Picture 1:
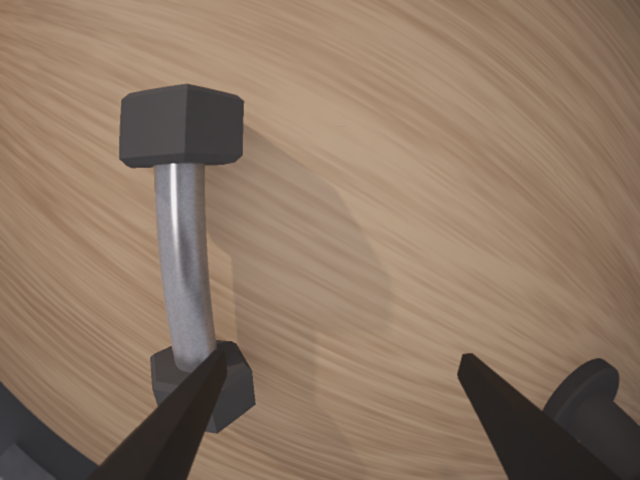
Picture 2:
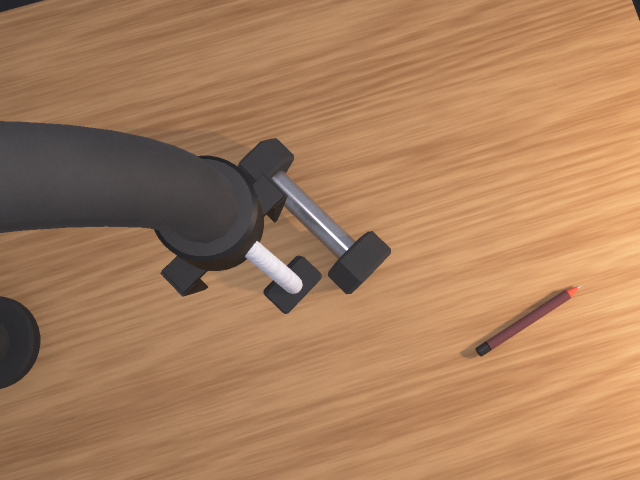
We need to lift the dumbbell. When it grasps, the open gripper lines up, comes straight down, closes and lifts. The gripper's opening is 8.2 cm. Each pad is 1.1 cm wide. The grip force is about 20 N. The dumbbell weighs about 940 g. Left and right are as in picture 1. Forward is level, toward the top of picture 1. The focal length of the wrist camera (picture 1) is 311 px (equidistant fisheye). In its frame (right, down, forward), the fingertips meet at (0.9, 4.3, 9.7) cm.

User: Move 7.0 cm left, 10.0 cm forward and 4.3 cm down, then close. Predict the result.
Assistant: It slips out of the fingers as they lift.

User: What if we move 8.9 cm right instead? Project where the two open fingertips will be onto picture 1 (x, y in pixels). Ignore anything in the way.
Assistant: (478, 355) and (612, 333)

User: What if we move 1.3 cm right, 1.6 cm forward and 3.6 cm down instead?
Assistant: (276, 284) and (460, 287)

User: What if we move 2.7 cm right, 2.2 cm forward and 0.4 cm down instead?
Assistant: (303, 300) and (525, 298)

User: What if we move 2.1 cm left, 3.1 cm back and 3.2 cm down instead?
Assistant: (211, 375) and (381, 384)

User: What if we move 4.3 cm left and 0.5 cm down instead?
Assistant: (131, 342) and (340, 363)

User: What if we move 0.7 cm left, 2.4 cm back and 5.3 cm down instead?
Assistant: (247, 343) and (402, 347)

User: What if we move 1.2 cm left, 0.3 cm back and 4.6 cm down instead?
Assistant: (230, 312) and (399, 318)

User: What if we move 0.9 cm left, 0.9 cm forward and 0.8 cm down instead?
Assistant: (206, 326) and (433, 333)
